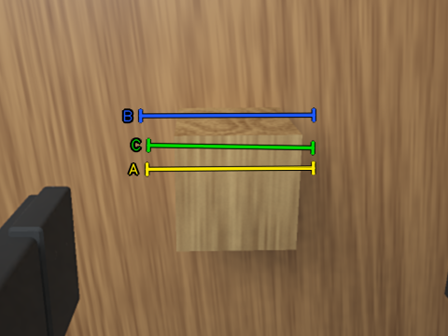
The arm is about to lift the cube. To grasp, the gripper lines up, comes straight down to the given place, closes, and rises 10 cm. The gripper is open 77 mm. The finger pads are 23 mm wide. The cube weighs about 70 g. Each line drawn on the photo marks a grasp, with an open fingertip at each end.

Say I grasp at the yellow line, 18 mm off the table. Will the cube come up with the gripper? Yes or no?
Yes
